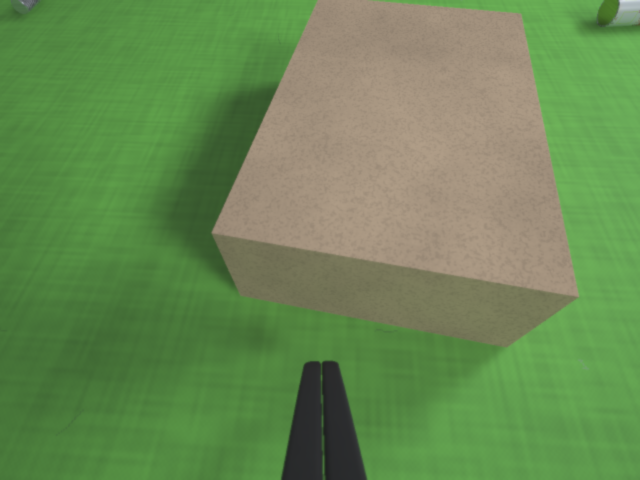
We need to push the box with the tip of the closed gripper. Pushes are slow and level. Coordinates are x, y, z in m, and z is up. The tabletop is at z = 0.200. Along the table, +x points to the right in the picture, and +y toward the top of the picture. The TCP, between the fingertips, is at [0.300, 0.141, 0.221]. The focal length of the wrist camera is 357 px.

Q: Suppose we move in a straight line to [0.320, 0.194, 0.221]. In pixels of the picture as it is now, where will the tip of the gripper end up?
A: [369, 235]

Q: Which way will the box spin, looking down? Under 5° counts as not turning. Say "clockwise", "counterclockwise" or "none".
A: none

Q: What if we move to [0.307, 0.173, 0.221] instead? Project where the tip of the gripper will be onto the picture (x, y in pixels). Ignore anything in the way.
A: [338, 281]

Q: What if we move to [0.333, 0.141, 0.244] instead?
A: [437, 346]

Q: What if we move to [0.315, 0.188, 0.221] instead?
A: [357, 247]

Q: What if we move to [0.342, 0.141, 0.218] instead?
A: [443, 368]

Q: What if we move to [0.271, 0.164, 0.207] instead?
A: [248, 315]

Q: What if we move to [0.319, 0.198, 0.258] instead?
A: [376, 165]
